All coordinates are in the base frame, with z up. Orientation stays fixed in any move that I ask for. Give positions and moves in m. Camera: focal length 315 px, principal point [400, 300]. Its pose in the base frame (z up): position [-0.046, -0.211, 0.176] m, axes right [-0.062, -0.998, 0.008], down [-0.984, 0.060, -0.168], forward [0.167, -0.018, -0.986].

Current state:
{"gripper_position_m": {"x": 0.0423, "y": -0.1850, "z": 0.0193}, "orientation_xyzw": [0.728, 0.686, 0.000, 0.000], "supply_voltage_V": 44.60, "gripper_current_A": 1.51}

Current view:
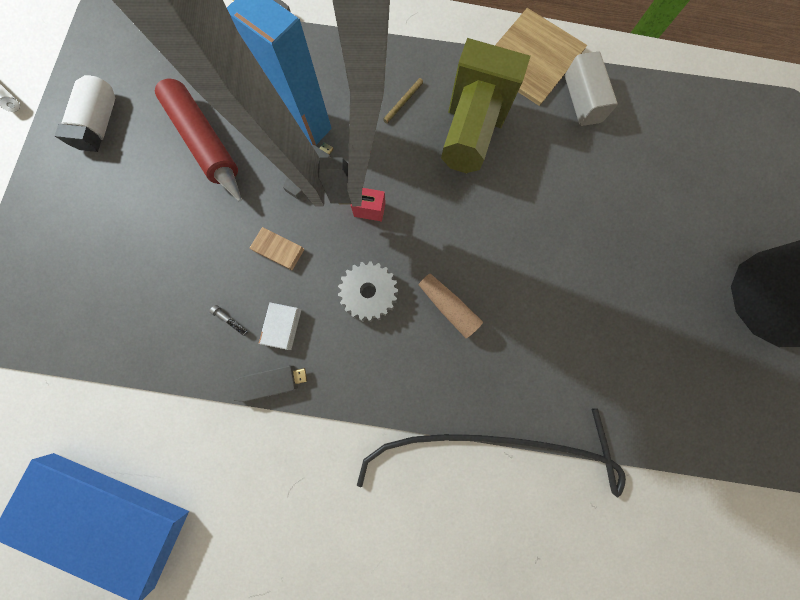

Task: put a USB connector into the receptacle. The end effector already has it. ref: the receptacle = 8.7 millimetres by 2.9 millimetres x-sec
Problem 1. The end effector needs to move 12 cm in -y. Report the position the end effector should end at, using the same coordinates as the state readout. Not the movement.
{"x": 0.0423, "y": -0.3050, "z": 0.0193}
